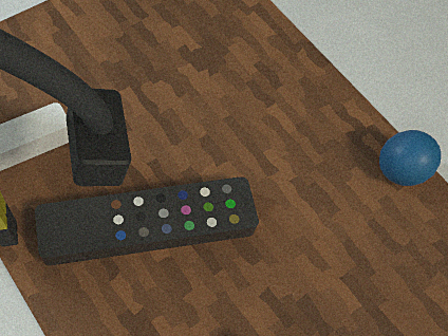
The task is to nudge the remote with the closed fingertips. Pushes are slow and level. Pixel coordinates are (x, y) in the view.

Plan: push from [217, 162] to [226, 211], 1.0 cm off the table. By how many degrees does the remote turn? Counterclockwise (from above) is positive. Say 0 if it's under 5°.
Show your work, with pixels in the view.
In the view, it goes mostly down.
The center of mass is at [146, 220].
The push's line passes right of the center of mass.
Pushing down, right of the center of mass, turns it clockwise.
Answer: -18
